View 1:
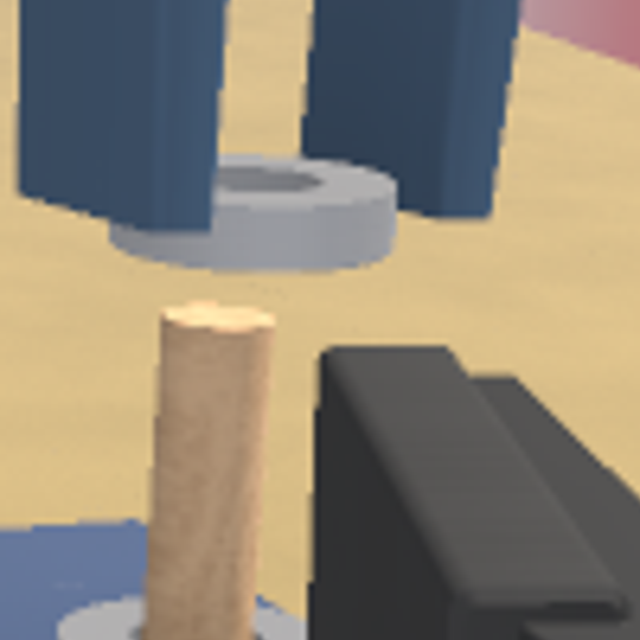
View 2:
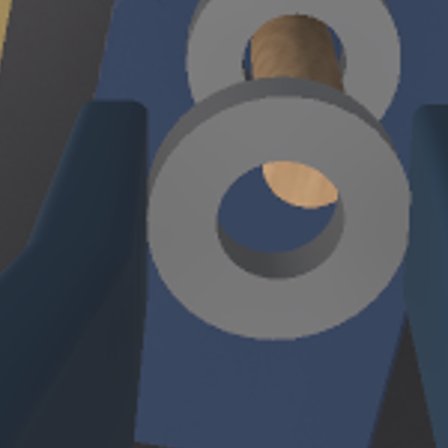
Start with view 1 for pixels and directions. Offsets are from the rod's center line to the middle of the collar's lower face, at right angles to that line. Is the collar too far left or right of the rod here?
right
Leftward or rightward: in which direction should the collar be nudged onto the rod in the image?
Leftward
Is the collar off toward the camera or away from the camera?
away from the camera
